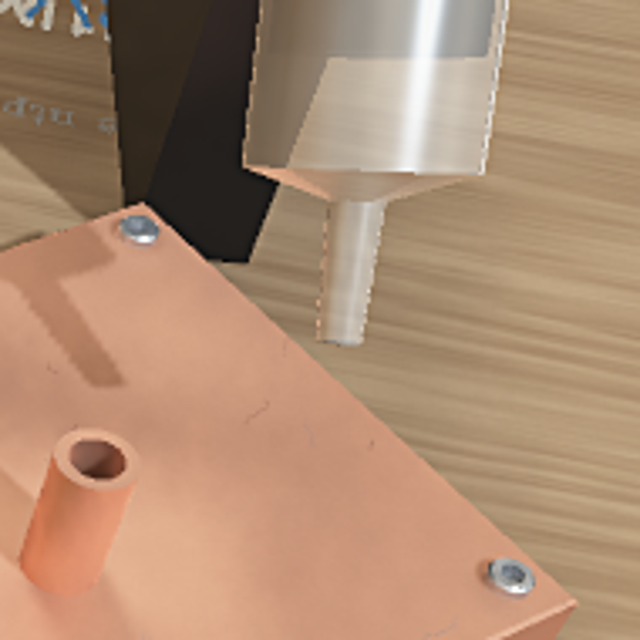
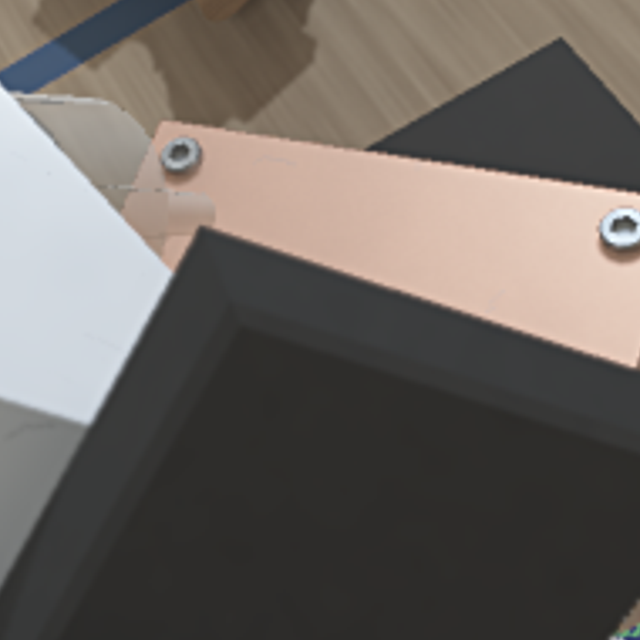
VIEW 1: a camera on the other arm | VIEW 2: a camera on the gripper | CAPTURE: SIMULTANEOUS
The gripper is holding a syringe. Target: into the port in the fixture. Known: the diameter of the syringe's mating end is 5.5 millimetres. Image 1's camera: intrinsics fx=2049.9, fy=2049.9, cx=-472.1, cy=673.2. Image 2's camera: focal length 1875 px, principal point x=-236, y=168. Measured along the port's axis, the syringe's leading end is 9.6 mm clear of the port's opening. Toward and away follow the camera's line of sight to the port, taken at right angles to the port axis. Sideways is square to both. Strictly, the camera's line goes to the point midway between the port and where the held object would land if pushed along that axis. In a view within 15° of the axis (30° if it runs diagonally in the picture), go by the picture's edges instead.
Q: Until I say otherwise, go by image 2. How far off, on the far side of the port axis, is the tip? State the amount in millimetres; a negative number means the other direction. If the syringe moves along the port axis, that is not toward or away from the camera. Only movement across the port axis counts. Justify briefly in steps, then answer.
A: Image 2: tip at x=200, y=214, port at x=443, y=340
Image 1: tip at x=338, y=342, port at x=97, y=459
Let g be the gap along the axis, d the offset away from image 2's camera, and s the offset to the right in image 2
s ≈ -15.9 mm
In image 2 it looks 20.6 mm out along the axis: 0.49 g + 0.87 d + 0.07 s = 20.6
In image 1 it looks 18.5 mm out along the axis: 0.73 g + 0.03 d - 0.68 s = 18.5
Solving: g = 9.7 mm, d = 19.5 mm
Answer: +19.5
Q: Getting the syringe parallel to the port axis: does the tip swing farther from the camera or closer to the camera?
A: closer
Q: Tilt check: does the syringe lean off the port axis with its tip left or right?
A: right
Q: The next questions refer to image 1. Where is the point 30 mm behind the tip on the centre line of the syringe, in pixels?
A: x=378, y=37
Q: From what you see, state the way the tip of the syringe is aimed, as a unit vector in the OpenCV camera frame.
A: [-0.03, 0.97, 0.25]
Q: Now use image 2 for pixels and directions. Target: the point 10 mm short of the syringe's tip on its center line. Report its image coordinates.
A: x=133, y=213
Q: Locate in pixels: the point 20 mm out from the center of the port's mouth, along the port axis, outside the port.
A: x=400, y=240
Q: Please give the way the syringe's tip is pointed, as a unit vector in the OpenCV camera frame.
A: [0.82, 0.03, 0.58]
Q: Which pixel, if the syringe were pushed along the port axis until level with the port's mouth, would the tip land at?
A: x=226, y=259
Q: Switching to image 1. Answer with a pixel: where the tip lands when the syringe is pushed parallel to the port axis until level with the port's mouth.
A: x=307, y=410
